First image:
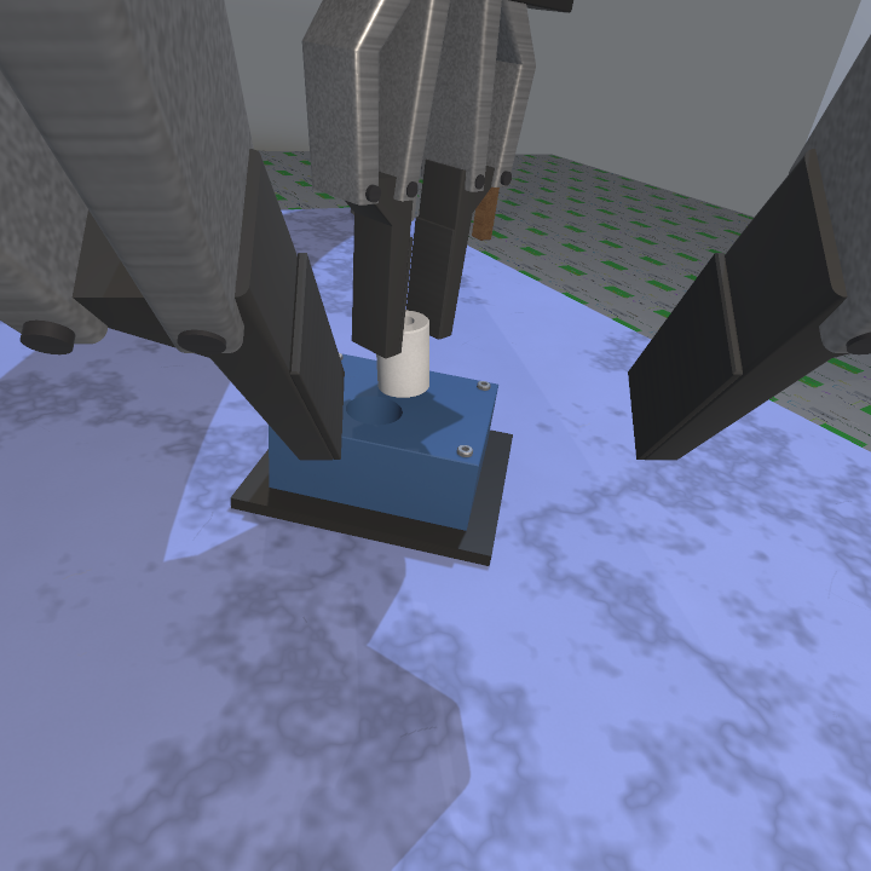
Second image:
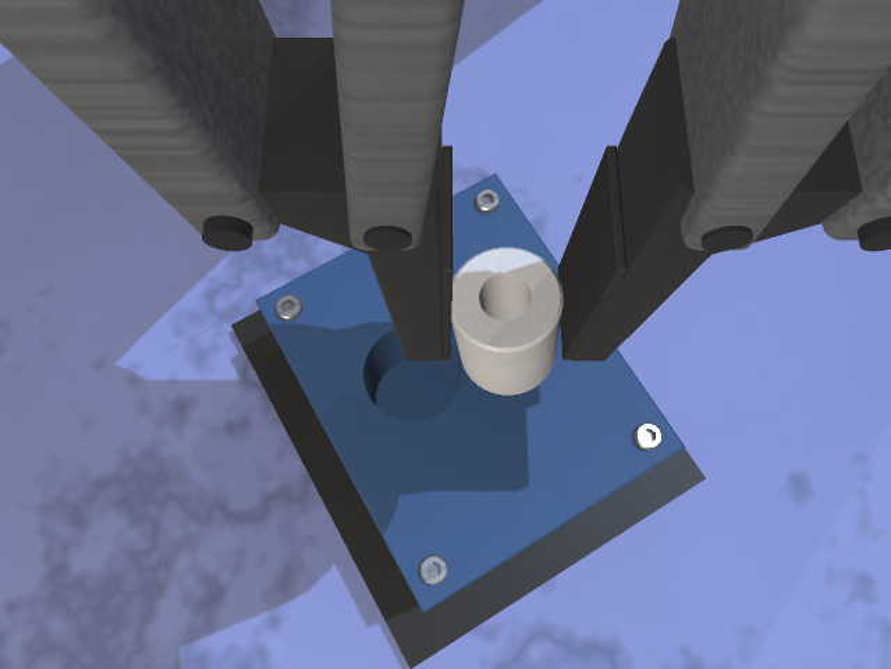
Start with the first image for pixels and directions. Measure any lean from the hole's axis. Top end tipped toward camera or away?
toward
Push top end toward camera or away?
away
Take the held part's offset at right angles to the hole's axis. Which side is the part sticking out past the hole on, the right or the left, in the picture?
right
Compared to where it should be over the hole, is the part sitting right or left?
right
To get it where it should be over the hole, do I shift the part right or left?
left
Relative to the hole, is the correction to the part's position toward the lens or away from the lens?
Toward the lens
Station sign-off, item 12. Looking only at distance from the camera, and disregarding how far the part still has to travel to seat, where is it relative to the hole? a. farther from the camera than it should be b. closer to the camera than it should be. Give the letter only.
a
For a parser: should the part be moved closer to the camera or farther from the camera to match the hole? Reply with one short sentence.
It should be moved closer to the camera.
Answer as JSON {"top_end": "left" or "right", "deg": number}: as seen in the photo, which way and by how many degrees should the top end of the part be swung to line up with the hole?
{"top_end": "right", "deg": 7}
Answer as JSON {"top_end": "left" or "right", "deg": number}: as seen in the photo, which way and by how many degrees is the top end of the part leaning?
{"top_end": "left", "deg": 7}
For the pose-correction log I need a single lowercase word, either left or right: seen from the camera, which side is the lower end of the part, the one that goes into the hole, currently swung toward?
right
